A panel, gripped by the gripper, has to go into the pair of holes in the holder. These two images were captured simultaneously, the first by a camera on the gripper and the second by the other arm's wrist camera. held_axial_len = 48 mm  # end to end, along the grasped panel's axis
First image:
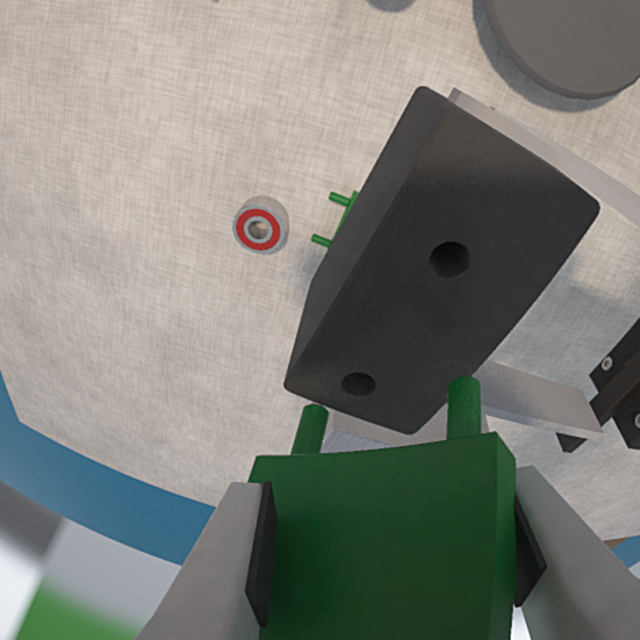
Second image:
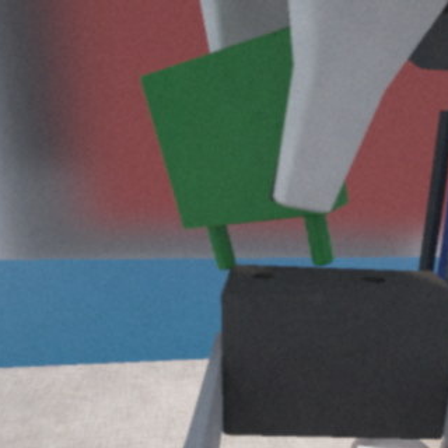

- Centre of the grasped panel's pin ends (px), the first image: (384, 398)
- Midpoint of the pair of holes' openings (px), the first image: (400, 330)
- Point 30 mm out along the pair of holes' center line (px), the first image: (407, 494)
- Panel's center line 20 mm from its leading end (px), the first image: (366, 507)
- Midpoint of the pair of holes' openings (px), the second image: (319, 277)
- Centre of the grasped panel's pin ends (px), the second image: (272, 266)
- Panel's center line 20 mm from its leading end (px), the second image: (254, 184)
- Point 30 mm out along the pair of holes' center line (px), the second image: (326, 155)
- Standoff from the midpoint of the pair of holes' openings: 4 mm
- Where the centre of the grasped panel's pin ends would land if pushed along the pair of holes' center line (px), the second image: (272, 280)
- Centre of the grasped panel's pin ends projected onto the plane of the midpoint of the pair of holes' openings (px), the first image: (384, 383)

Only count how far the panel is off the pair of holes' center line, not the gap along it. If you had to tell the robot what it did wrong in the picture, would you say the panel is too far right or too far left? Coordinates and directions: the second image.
I'd say it's too far left.

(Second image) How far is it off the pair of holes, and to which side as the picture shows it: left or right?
12 mm to the left

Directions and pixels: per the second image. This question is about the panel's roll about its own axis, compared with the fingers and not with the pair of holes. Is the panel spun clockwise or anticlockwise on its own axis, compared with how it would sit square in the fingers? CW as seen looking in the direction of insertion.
Anticlockwise

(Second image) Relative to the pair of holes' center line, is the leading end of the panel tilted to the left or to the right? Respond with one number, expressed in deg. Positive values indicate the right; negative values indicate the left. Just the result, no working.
14

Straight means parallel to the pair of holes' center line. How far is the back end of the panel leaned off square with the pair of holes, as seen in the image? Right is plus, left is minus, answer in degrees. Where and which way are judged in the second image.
-14°

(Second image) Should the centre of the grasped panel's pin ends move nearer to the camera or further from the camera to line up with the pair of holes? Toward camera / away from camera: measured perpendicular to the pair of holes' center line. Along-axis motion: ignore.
Further

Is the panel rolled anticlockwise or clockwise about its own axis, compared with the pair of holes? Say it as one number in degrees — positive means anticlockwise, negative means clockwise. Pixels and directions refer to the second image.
-32

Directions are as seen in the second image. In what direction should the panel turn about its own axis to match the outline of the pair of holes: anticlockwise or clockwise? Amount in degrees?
32 degrees anticlockwise

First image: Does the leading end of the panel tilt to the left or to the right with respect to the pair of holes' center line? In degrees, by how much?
7 degrees right

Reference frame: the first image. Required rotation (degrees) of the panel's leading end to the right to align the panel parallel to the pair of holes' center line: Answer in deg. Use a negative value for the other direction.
-7
